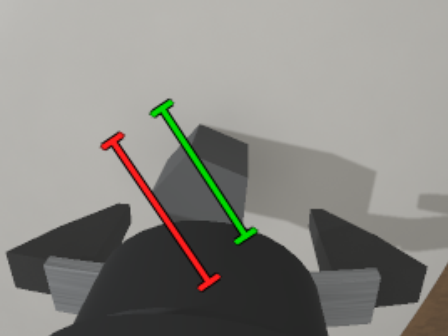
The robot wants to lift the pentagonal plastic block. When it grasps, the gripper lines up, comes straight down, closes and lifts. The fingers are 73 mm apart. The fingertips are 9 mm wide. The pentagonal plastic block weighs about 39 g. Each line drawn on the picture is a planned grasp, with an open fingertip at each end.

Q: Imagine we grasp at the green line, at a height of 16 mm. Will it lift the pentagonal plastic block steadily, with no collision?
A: Yes
